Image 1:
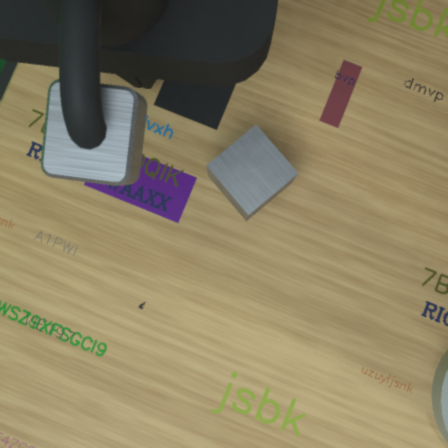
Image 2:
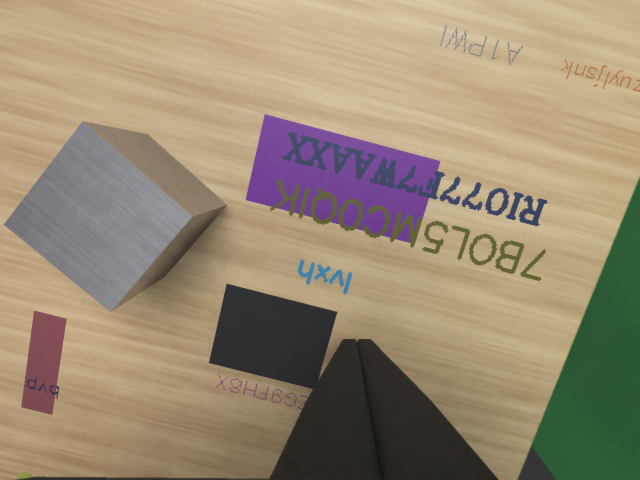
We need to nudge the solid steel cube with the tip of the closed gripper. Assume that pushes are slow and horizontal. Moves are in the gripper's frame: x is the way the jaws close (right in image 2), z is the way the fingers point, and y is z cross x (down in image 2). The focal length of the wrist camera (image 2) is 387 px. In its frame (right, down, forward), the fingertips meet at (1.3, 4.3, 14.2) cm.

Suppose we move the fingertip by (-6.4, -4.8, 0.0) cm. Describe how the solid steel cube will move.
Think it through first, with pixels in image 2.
The push goes from (356, 355) to (175, 228).
In image 2, it goes mostly left.
The center of mass is at (131, 213). Projected to the push's height, it's at (148, 209).
The push's line passes through the center of mass.
Pushing left, through the center of mass, slides it with almost no turn.
Answer: It slides along with almost no turn.

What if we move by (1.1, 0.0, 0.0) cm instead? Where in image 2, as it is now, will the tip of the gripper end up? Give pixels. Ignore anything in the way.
(385, 355)
